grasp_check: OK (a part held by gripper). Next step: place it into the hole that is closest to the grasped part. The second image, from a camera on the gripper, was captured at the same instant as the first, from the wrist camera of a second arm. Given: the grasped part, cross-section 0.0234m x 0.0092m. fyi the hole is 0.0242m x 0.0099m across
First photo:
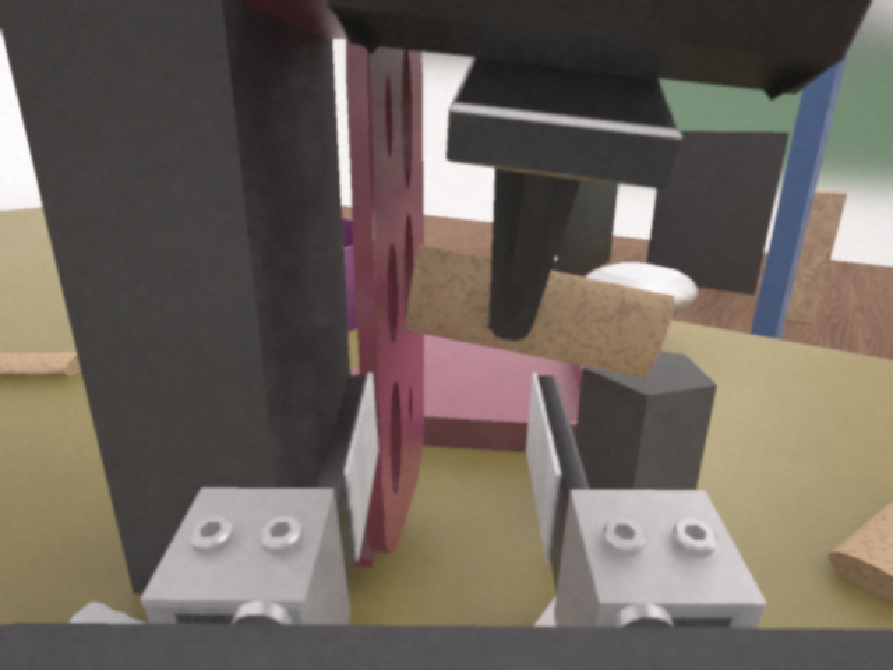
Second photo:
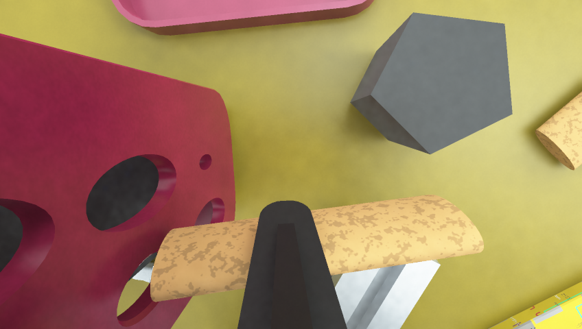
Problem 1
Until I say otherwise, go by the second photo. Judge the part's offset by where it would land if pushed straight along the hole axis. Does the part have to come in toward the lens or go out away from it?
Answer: out

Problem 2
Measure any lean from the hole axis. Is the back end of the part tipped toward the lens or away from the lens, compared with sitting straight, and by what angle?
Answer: Away from the lens, 7°

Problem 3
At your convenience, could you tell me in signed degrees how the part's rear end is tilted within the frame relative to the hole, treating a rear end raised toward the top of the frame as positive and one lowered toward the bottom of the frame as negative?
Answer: +7°

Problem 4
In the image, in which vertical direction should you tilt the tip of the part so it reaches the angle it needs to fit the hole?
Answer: Up

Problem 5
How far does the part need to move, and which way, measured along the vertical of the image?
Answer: 4.0 mm toward the bottom
